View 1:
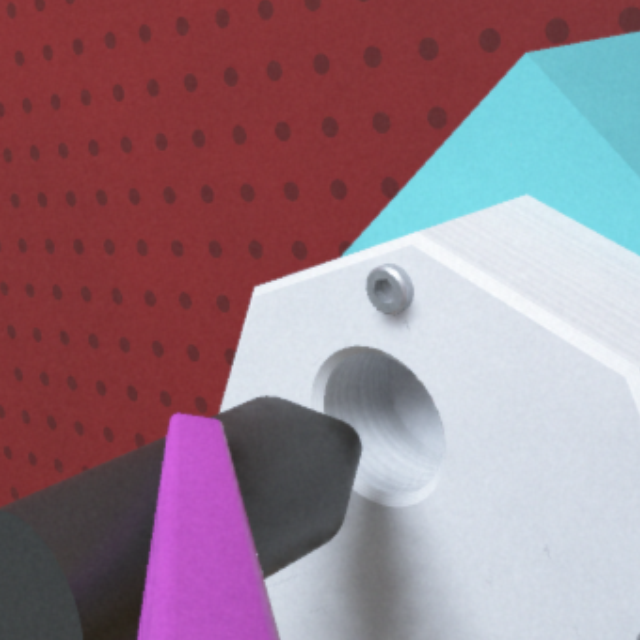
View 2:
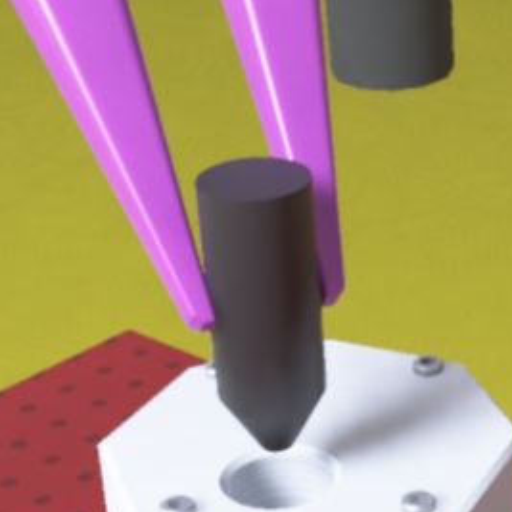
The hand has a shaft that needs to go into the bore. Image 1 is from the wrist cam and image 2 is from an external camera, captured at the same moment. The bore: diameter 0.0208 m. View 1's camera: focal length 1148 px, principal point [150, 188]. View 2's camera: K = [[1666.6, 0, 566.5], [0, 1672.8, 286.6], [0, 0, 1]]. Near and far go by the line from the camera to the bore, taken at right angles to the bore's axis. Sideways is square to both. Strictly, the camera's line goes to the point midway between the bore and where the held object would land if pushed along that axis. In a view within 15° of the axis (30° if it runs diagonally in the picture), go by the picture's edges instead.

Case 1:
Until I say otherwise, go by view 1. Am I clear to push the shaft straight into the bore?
Yes. It's lined up and straight, so slide it straight in.

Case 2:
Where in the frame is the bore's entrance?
[374, 426]

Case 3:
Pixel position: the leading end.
[343, 442]

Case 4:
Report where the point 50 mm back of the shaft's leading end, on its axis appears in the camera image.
[57, 586]

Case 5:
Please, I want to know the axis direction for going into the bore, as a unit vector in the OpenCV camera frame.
[0.74, -0.18, 0.65]

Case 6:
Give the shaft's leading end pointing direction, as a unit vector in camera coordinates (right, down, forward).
[0.74, -0.17, 0.65]

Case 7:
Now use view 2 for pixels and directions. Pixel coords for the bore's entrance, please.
[280, 475]

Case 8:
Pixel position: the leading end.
[277, 444]

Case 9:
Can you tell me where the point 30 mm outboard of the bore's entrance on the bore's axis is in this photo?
[268, 337]

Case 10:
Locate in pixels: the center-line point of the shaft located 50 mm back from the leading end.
[255, 202]

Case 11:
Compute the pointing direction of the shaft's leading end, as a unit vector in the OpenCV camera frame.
[0.00, 0.90, 0.44]

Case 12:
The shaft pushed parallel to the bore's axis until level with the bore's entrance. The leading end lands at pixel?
[280, 475]

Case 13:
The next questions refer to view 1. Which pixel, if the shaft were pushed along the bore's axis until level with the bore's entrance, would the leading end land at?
[375, 426]
